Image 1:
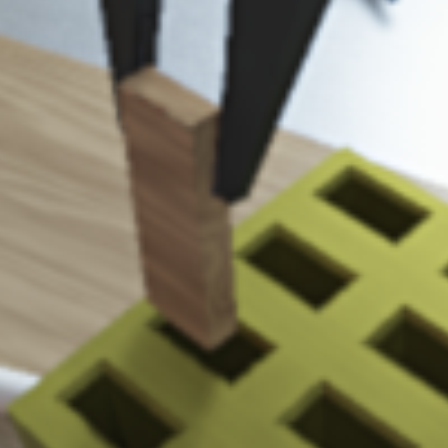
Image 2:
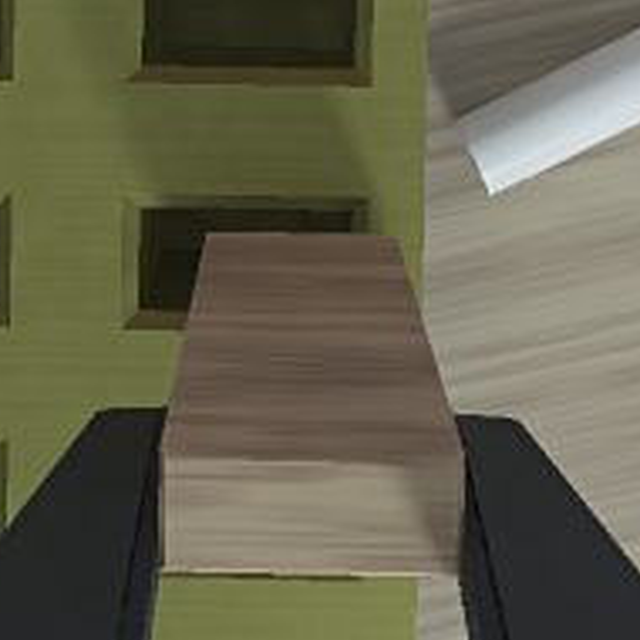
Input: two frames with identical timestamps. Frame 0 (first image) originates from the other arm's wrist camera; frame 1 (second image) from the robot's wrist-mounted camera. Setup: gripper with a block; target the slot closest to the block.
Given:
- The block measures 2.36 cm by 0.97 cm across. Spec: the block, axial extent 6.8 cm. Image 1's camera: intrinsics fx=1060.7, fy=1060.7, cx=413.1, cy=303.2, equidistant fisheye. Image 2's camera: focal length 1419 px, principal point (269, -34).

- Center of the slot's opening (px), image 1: (210, 335)
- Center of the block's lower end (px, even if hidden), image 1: (191, 316)
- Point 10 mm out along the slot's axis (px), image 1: (206, 309)
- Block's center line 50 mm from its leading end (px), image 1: (176, 162)
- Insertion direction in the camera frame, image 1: [-0.05, 0.65, 0.76]
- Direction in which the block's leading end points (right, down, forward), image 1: [-0.08, 0.68, 0.73]
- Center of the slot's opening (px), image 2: (244, 264)
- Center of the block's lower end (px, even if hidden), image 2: (300, 270)
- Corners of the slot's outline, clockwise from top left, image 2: (137, 209), (353, 213), (351, 318), (136, 314)
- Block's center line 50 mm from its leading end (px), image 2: (307, 424)
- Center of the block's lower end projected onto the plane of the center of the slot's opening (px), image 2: (300, 267)
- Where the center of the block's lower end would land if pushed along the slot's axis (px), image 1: (192, 320)
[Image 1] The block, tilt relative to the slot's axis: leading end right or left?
Left
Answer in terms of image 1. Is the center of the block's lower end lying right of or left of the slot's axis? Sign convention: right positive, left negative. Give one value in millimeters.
-4
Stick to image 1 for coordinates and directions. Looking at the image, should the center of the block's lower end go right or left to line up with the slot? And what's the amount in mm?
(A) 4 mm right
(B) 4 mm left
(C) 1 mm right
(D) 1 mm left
A
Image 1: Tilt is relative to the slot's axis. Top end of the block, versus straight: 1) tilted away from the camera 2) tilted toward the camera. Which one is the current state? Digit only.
1
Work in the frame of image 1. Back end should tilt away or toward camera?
toward
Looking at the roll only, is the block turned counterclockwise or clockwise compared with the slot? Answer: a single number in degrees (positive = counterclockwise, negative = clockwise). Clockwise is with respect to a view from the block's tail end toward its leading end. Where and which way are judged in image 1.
0
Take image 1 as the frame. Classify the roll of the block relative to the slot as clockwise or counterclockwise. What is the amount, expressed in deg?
0 deg
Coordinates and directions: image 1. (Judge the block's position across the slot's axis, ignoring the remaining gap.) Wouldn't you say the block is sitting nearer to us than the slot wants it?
No
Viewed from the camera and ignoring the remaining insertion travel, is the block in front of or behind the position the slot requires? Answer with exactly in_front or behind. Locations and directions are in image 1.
behind
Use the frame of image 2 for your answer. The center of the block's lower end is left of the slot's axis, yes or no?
No
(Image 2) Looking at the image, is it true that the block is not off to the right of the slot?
No
